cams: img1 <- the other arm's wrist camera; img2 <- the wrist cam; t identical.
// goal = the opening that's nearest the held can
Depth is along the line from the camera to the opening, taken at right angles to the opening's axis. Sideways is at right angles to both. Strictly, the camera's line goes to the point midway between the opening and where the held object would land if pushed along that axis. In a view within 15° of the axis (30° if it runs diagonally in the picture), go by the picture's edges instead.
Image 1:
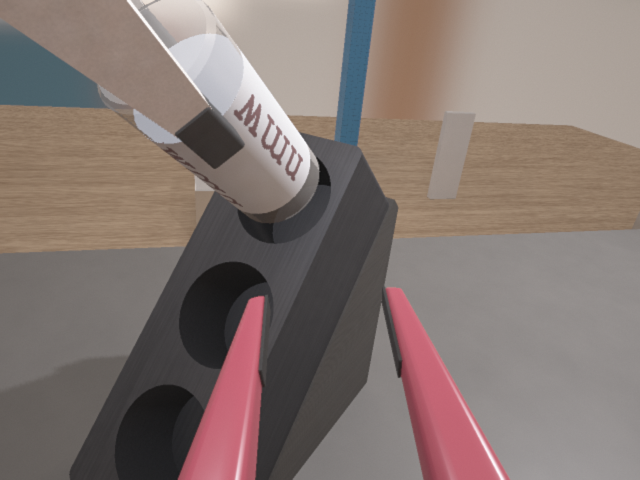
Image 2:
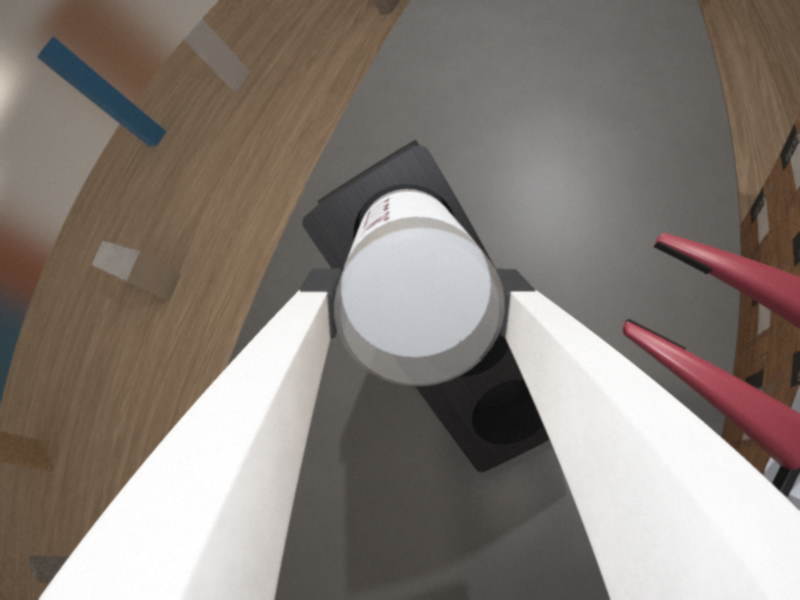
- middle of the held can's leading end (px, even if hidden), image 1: (278, 182)
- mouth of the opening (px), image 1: (282, 195)
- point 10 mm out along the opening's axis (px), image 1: (273, 186)
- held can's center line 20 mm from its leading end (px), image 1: (259, 162)
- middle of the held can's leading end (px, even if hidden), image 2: (407, 235)
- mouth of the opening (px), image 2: (405, 236)
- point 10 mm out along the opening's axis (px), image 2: (406, 241)
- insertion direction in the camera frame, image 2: [-0.01, -0.37, 0.93]
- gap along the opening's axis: 10.5 mm
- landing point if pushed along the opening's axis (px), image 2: (406, 230)
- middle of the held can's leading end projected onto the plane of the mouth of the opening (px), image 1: (287, 191)
